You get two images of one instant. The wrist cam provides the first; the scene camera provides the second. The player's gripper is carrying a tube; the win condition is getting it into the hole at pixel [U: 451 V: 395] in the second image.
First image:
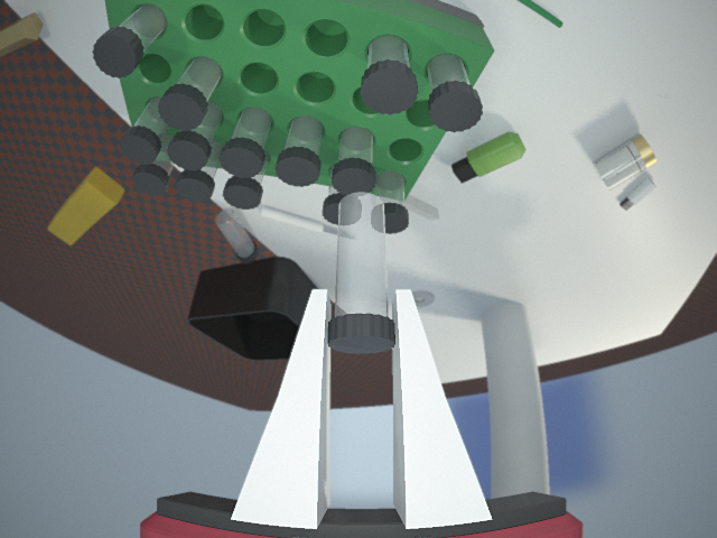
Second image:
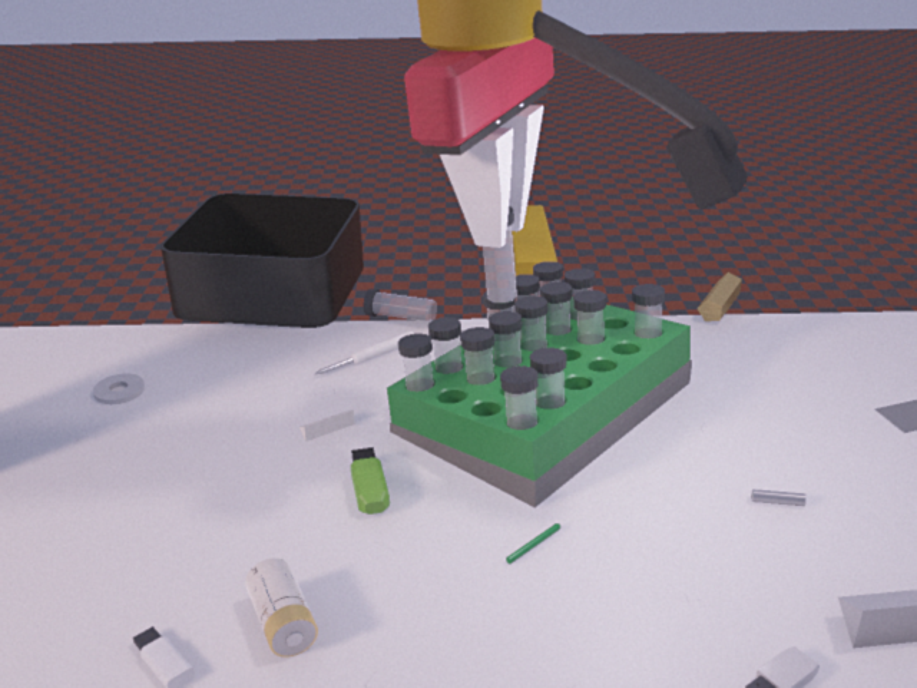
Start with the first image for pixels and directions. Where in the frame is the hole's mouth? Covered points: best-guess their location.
(405, 151)
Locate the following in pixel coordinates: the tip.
(361, 204)
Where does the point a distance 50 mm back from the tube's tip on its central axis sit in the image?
(361, 320)
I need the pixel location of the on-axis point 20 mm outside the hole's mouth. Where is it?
(406, 176)
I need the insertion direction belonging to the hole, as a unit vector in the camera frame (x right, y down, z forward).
[0.04, -0.88, 0.46]
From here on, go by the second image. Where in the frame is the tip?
(502, 297)
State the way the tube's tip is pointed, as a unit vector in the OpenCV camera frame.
[0.10, 0.87, 0.48]
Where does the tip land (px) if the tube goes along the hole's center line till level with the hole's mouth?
(508, 386)
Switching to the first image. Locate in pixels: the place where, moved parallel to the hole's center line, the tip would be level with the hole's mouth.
(366, 108)
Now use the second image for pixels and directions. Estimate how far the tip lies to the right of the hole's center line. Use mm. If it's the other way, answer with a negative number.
+38.5
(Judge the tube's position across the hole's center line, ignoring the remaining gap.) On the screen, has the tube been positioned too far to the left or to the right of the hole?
It has been positioned too far to the right.
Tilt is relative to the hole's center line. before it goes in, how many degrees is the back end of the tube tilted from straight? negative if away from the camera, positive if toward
+2°
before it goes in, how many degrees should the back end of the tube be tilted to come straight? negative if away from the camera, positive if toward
-2°
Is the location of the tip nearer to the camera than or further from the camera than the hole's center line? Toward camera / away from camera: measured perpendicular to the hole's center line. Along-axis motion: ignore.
further
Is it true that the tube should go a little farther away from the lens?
No
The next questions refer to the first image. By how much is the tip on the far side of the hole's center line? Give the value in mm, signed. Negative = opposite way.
-32.5
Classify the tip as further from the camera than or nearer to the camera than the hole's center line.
nearer
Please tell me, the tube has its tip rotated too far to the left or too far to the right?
Too far to the left.
